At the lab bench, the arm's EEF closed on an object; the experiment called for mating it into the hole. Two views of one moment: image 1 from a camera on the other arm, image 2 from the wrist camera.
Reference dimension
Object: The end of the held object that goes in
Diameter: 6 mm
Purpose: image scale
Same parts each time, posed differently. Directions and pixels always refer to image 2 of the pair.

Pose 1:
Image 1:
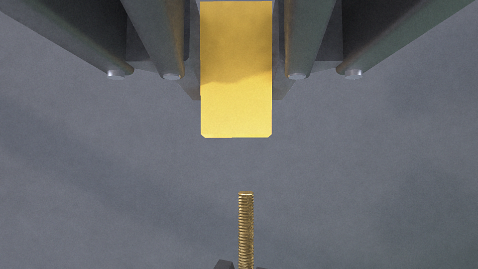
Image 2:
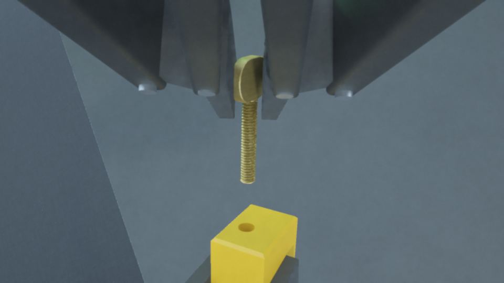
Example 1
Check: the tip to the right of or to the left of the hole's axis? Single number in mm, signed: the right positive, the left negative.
0.0
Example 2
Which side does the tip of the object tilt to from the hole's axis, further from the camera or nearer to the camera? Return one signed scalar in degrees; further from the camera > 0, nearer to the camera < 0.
0
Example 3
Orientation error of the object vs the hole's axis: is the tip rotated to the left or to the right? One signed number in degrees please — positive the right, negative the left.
0
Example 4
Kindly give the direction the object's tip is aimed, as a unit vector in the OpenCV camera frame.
[-0.03, 0.94, 0.34]

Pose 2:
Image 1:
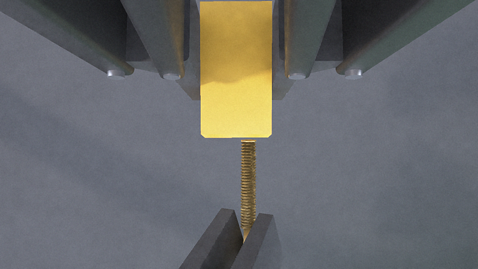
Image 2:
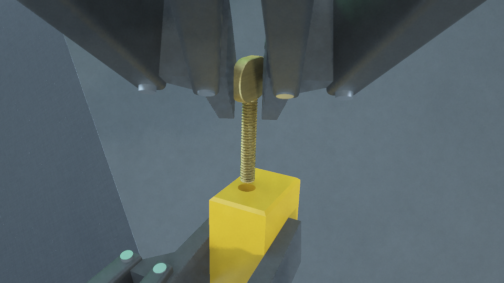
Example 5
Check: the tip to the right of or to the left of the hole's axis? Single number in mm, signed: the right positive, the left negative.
0.2
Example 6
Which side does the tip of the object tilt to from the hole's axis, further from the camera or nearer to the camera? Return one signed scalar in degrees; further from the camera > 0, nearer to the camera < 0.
0
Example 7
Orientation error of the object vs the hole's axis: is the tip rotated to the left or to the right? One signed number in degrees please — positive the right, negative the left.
0
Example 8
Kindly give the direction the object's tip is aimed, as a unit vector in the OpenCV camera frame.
[-0.03, 0.93, 0.35]

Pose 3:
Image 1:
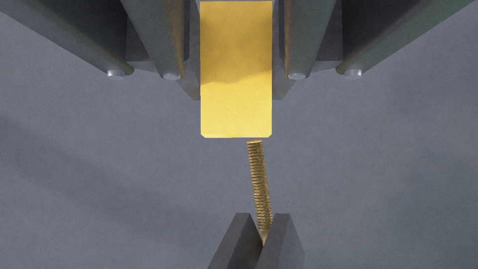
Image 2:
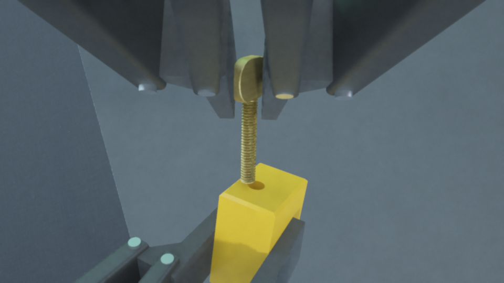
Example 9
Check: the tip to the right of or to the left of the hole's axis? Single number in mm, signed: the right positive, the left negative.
-3.6
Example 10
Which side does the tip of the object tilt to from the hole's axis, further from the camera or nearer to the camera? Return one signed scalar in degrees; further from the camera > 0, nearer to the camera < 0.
-4
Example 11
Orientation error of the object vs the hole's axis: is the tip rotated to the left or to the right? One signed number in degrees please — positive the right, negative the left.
6
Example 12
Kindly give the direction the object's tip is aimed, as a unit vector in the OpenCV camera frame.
[-0.03, 0.94, 0.34]

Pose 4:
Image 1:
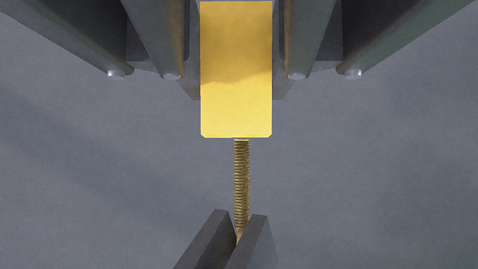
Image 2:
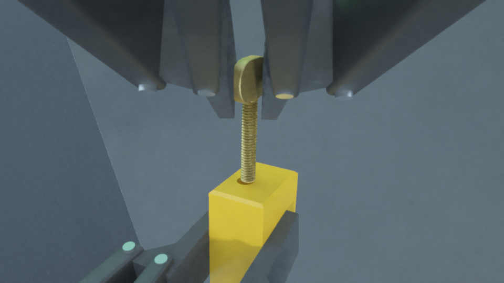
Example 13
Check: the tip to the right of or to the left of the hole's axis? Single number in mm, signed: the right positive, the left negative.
1.0
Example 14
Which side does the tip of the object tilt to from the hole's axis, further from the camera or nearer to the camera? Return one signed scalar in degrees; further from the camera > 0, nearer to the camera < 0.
0
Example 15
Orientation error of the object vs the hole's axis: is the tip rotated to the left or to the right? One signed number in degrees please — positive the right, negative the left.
0
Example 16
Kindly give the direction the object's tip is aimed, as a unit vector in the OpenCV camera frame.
[-0.03, 0.93, 0.37]

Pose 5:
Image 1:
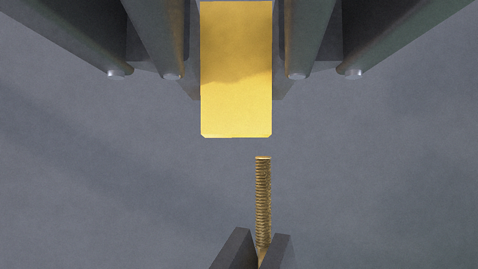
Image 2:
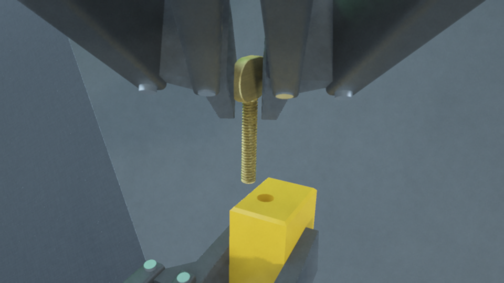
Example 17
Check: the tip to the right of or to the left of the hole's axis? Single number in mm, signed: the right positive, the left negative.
-7.0
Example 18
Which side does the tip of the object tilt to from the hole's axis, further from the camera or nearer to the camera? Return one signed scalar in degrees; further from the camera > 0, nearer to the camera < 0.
0
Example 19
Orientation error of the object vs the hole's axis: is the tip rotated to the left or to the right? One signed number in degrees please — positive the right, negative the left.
0
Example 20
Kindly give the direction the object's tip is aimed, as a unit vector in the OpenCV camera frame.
[-0.02, 0.94, 0.34]
